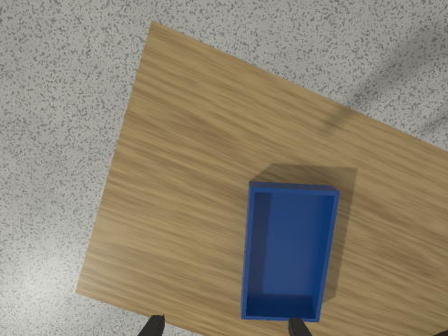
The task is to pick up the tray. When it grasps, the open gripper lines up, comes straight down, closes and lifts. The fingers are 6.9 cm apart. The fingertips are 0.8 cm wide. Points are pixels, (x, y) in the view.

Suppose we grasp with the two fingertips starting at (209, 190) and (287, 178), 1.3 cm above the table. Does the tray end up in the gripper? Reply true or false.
false
